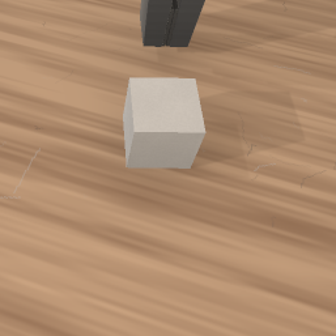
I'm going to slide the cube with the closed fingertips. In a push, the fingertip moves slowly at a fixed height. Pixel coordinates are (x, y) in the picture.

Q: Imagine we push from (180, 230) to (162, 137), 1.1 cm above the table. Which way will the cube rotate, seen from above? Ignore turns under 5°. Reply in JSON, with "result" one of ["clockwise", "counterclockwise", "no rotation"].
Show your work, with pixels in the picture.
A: In the picture, it goes mostly up.
The center of mass is at (160, 123).
The push's line passes through the center of mass.
Pushing up, through the center of mass, slides it with almost no turn.
Answer: {"result": "no rotation"}
